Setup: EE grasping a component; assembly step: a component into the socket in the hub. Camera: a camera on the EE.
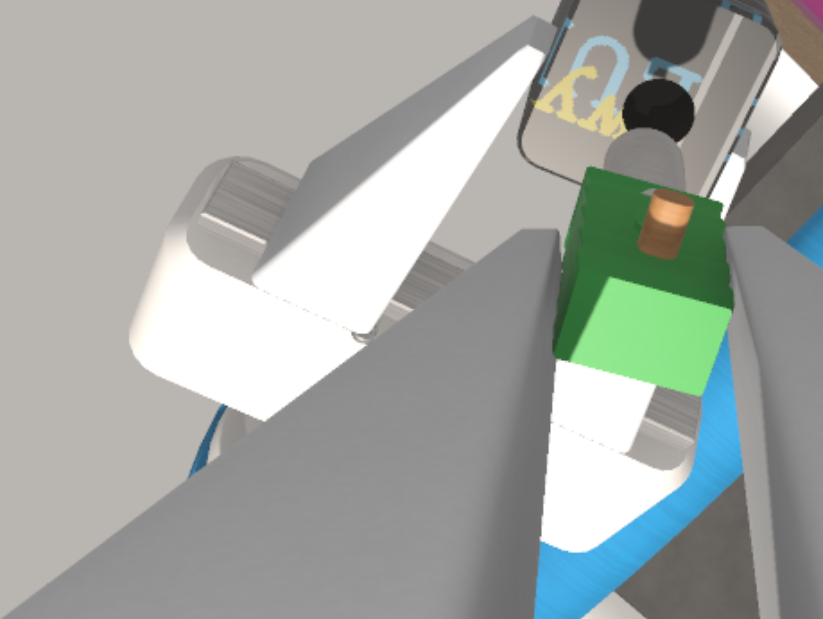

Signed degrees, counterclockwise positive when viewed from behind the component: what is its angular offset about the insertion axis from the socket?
+8
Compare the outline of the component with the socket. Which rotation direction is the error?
Counterclockwise
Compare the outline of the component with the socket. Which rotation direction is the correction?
Clockwise
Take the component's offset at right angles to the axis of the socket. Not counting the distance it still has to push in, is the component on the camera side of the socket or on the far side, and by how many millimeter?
On the camera side, 0.7 mm.
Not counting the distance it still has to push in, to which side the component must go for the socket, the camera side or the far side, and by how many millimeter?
To the far side, 0.7 mm.
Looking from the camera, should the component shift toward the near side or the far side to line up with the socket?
Far side
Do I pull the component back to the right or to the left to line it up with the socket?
right
